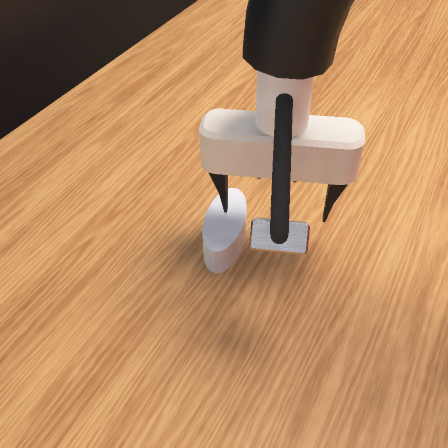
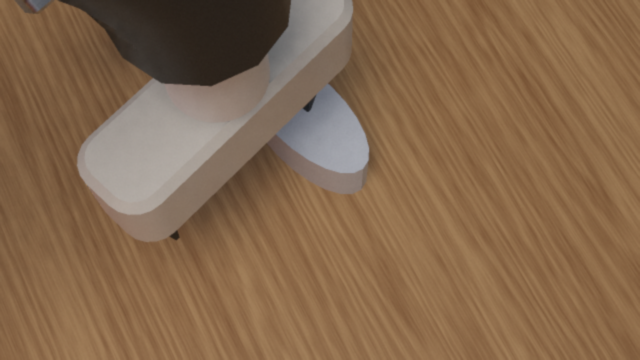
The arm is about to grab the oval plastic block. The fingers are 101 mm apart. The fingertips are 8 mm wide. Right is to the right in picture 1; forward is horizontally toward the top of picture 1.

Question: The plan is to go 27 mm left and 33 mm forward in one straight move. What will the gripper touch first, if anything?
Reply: Nothing
